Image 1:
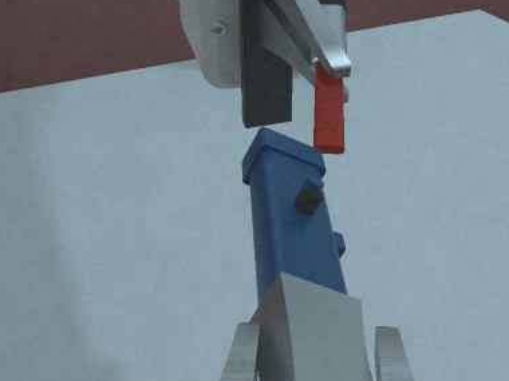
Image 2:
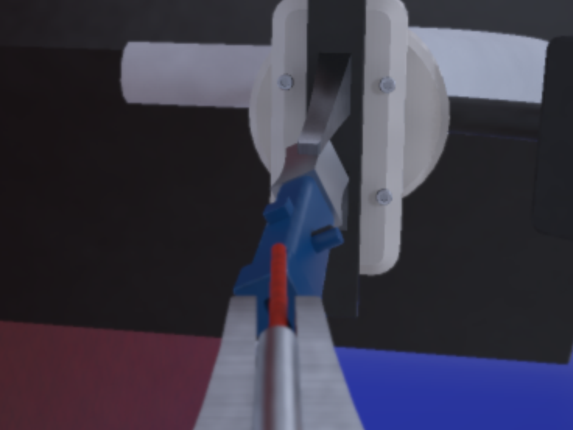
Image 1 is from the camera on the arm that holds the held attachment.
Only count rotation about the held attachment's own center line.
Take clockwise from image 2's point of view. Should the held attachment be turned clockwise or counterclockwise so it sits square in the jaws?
clockwise

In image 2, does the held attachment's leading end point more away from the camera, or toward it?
toward

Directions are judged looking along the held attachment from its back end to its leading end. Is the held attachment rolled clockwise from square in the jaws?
yes
